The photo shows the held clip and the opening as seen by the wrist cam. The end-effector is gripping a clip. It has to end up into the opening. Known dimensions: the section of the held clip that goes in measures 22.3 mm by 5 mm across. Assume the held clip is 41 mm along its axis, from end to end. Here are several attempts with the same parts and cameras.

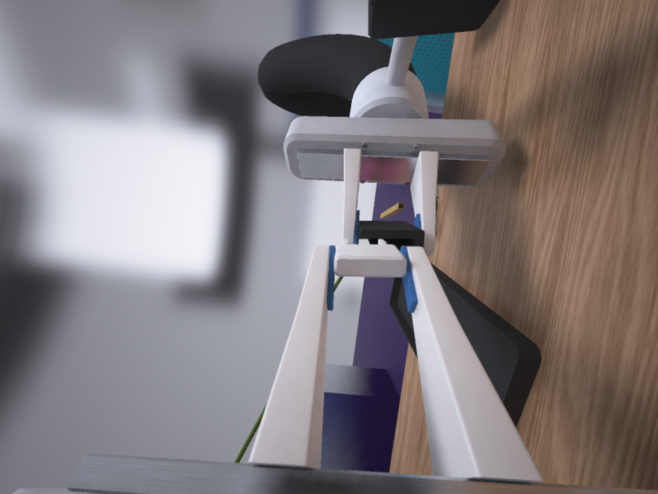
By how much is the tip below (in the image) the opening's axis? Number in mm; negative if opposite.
-1
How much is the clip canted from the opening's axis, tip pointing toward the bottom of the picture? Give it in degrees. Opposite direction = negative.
-1
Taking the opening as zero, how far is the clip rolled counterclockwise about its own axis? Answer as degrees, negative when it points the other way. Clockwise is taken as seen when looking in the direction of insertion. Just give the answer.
0
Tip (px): [363, 243]

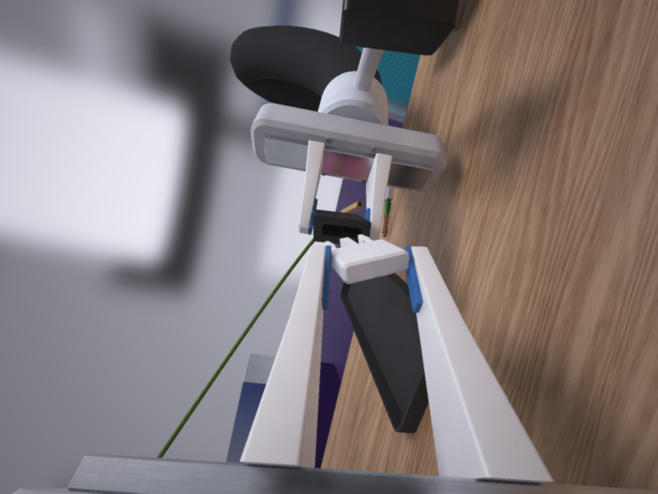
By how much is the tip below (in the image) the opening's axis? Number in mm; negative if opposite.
3
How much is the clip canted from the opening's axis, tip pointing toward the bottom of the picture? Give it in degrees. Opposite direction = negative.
-1
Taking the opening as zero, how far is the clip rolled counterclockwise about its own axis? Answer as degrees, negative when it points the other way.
15
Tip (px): [344, 242]

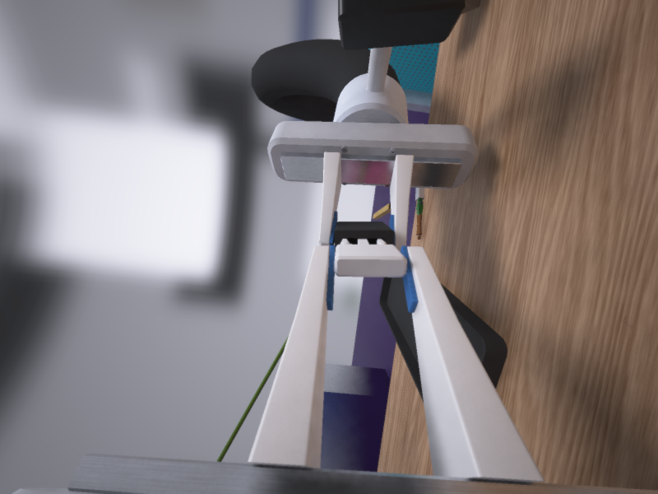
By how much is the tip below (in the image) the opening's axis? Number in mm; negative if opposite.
-2
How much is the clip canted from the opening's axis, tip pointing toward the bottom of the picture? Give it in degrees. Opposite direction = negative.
-1
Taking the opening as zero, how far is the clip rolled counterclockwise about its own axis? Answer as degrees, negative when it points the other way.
0
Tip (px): [362, 243]

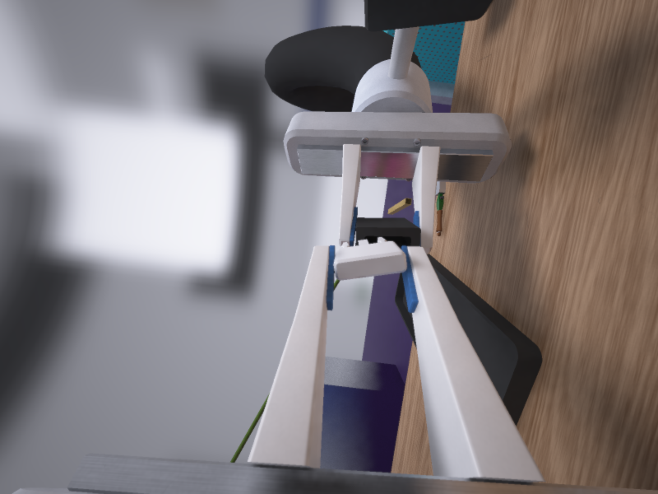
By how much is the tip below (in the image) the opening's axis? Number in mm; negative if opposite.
1
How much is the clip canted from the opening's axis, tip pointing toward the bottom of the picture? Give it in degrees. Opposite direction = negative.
1
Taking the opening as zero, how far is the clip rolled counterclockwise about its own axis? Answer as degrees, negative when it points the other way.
9
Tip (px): [363, 244]
